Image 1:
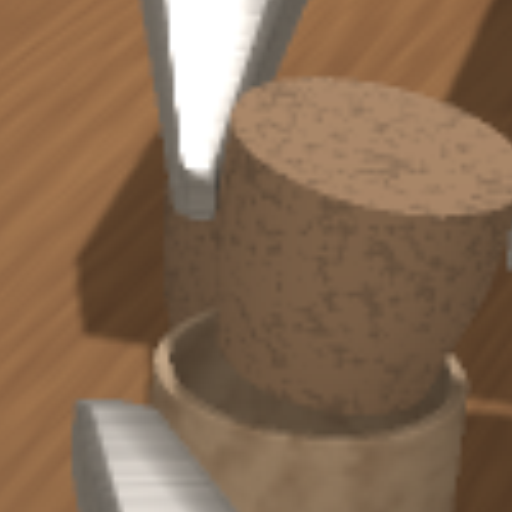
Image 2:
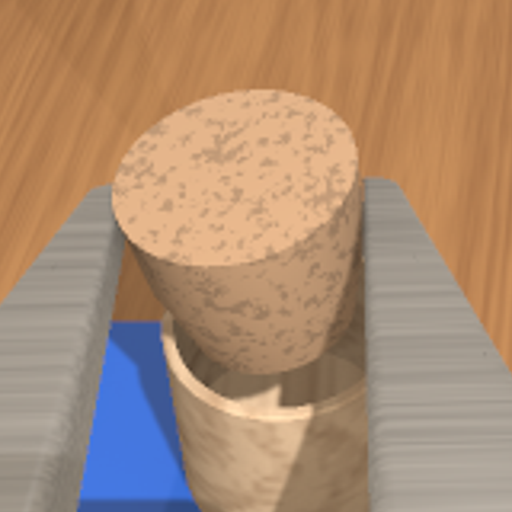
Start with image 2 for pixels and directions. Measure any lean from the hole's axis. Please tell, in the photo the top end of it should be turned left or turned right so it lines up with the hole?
right

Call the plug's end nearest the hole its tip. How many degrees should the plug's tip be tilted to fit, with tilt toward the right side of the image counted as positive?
-7°

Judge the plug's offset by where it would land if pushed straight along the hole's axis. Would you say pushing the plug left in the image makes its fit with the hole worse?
Yes
